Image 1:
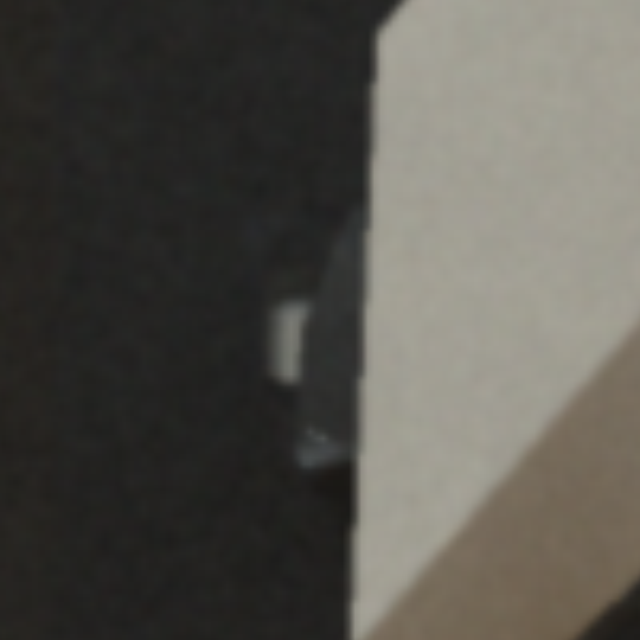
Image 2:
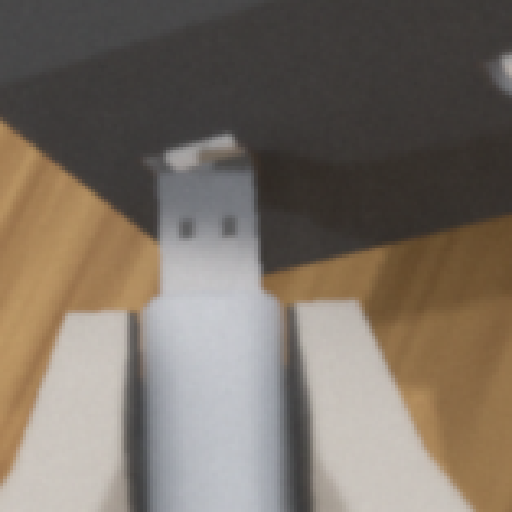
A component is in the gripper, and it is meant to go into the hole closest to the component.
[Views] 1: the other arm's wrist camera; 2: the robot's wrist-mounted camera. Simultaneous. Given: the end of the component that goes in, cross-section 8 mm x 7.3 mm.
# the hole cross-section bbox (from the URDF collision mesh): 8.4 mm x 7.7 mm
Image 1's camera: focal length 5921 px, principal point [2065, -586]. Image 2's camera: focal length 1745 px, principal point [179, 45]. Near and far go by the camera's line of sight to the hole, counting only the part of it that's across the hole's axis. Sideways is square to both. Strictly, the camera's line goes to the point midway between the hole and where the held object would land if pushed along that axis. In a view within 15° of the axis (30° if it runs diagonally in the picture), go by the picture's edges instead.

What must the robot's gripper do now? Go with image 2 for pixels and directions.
Twist the component 25° anticlockwise, as seen from its rear end. Then slide it straight in.
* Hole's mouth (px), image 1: [387, 340]
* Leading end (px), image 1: [414, 349]
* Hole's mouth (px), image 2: [204, 164]
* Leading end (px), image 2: [206, 188]
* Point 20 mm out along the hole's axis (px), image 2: [216, 382]
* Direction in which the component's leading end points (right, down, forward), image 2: [-0.03, -0.84, 0.54]
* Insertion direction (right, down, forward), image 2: [-0.04, -0.85, 0.53]
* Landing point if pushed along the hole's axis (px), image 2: [204, 165]
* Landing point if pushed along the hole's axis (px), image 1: [387, 342]

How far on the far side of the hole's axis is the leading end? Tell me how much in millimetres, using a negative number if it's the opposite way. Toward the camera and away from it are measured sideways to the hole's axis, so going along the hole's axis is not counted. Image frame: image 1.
0
